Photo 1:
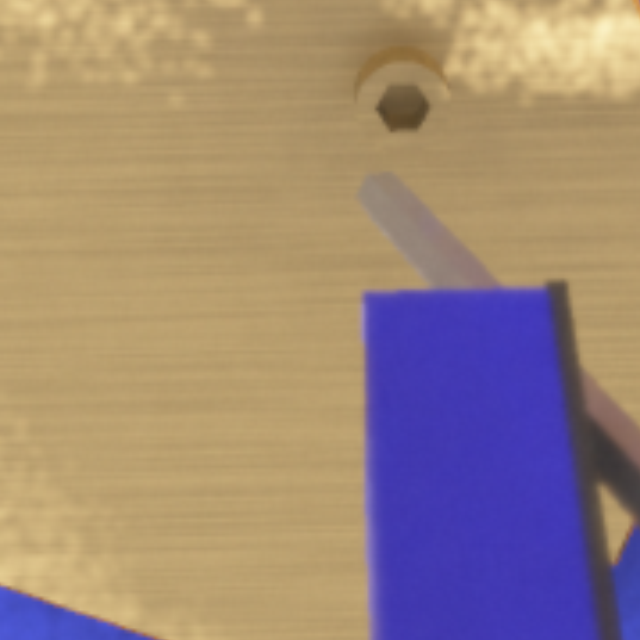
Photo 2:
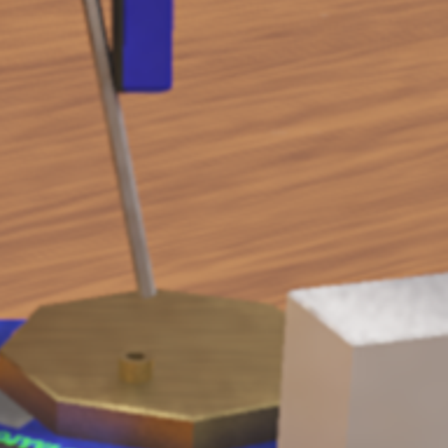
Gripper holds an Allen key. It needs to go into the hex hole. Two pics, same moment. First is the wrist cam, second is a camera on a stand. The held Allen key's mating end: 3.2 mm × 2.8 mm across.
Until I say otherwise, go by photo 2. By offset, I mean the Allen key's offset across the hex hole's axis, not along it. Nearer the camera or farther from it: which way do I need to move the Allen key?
Nearer the camera.
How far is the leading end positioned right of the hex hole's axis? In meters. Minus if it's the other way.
0.0016
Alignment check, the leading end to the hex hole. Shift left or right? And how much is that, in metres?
0.0016 m left
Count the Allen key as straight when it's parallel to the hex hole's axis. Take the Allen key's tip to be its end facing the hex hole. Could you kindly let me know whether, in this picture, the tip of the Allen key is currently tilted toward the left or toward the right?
The tip is tilted toward the right.
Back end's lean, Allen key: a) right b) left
b
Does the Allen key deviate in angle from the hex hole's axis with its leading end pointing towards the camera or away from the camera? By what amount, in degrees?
4 degrees away
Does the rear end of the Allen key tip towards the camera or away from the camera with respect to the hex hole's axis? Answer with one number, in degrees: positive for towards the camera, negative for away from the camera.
4
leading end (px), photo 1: (379,193)
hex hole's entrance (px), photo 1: (403,107)
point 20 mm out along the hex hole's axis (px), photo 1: (416,205)
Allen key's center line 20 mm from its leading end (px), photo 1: (468,289)
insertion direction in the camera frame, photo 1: [0.00, -0.23, 0.97]
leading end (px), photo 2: (147,295)
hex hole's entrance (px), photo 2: (136,356)
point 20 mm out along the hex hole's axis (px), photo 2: (140,250)
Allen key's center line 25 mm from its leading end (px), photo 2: (122,166)
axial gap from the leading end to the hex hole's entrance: 0.0108 m
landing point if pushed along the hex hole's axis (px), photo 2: (145,351)
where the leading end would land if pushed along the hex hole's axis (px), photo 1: (375,141)
